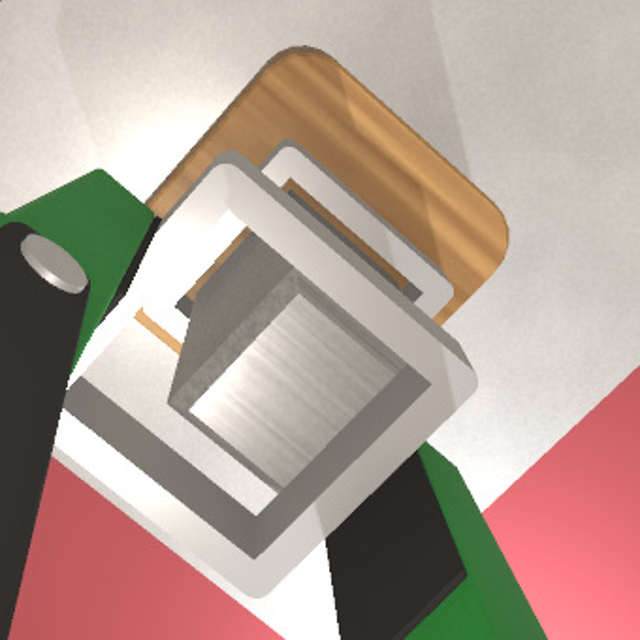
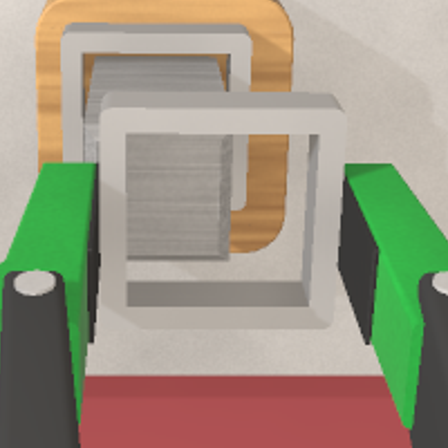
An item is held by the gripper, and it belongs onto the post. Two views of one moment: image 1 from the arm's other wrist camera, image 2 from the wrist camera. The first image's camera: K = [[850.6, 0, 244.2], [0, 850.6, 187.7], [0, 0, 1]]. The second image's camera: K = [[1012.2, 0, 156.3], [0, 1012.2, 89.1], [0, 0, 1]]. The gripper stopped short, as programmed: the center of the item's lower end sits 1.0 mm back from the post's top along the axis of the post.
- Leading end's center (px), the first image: (244, 361)
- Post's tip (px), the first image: (305, 404)
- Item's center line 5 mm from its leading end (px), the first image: (243, 380)
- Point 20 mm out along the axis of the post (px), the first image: (312, 504)
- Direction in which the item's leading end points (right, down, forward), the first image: [0.03, -0.21, 0.98]
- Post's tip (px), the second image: (158, 199)
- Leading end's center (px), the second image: (216, 200)
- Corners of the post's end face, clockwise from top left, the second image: (95, 140), (221, 141), (217, 255), (96, 254)
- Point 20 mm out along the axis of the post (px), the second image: (160, 257)
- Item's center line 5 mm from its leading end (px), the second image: (218, 213)
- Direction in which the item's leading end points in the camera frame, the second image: [-0.01, -0.29, 0.96]
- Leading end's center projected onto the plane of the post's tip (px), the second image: (216, 197)
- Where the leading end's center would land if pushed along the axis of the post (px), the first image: (244, 357)
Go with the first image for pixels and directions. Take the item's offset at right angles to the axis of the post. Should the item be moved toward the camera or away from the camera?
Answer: away from the camera
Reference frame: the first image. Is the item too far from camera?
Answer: No
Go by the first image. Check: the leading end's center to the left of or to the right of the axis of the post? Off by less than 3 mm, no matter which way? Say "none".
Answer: Left
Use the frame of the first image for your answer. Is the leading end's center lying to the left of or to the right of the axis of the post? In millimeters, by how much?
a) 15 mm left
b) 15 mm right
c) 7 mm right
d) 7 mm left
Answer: d
